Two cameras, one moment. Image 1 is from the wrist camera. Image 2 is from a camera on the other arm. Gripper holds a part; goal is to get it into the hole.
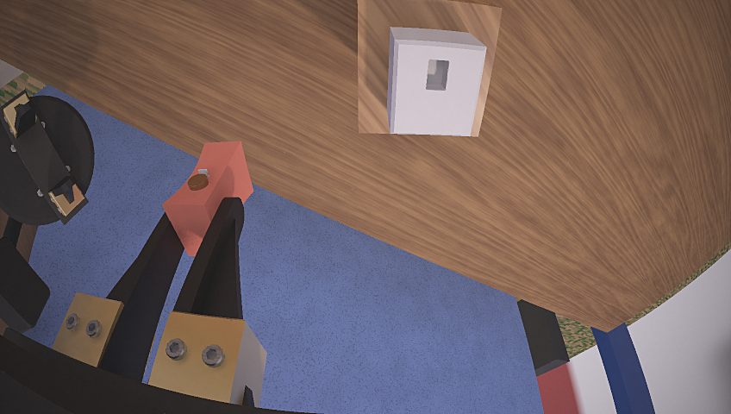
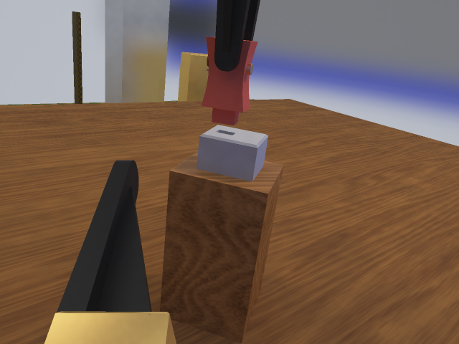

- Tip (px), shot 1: [236, 155]
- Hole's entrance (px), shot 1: [437, 75]
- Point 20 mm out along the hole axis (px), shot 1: [448, 96]
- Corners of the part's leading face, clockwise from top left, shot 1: [225, 143], [241, 142], [247, 167], [232, 168]
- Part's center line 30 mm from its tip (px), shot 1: [205, 212]
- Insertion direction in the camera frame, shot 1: [0.00, -0.69, 0.73]
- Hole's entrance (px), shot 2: [225, 132]
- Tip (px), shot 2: [224, 122]
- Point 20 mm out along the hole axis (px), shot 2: [229, 104]
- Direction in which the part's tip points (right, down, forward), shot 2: [-0.09, 0.93, 0.36]
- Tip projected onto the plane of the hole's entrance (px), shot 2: [219, 169]
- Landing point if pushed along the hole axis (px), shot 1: [255, 122]
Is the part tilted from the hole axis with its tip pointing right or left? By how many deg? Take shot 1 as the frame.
Right, 1°
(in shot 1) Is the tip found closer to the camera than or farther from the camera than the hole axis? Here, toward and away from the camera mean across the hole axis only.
Farther
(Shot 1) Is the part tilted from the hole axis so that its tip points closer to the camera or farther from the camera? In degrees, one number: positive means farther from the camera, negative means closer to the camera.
1
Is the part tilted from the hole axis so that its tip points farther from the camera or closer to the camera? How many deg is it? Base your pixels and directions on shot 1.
Farther, 1°
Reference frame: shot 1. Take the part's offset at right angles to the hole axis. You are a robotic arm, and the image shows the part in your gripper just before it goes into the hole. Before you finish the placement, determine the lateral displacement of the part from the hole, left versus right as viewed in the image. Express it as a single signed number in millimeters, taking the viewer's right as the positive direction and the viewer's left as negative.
-68.2 mm
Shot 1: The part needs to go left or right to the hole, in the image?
Right
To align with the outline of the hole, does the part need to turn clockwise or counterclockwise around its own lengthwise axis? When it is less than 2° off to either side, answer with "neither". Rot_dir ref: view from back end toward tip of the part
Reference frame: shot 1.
neither
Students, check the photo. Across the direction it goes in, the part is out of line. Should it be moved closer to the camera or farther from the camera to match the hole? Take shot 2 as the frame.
Farther
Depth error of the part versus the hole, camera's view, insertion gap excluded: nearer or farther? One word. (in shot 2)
nearer
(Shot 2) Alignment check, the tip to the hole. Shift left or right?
Right
